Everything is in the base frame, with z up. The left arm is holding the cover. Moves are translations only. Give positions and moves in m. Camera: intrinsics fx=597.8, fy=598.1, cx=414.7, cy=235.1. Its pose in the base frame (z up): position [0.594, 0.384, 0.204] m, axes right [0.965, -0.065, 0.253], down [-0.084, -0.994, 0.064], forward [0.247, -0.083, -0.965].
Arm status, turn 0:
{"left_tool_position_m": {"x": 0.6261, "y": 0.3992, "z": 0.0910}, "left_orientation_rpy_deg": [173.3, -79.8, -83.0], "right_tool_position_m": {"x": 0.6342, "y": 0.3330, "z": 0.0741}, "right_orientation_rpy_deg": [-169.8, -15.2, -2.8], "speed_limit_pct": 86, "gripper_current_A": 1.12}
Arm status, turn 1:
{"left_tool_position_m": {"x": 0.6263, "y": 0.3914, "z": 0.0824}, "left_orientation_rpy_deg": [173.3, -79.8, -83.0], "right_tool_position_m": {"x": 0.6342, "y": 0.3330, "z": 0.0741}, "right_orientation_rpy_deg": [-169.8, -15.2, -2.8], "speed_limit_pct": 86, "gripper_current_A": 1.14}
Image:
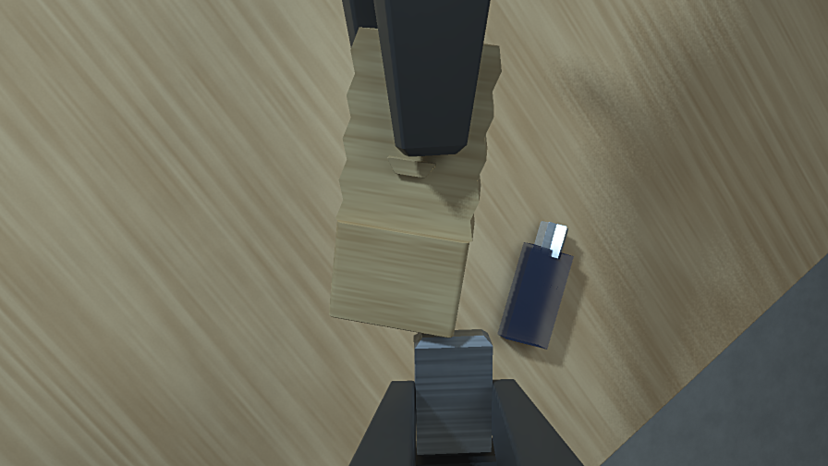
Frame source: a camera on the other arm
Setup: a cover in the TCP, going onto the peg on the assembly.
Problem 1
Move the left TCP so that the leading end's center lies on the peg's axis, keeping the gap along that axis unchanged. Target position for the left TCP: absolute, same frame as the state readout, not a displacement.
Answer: {"x": 0.6374, "y": 0.3901, "z": 0.0898}
